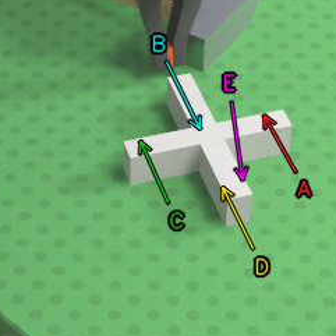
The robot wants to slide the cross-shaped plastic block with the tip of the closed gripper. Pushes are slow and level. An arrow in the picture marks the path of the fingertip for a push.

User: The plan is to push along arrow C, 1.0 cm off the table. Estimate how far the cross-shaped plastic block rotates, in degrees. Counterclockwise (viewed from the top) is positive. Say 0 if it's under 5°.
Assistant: -30
